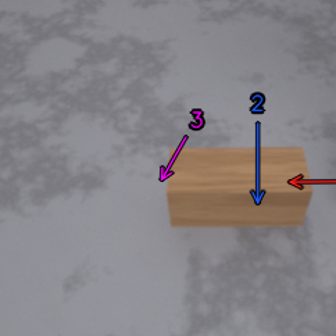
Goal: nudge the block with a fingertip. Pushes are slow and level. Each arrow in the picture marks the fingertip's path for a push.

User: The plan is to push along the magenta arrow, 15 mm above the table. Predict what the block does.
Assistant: It slides, and turns counterclockwise by about 25° (seen from above).
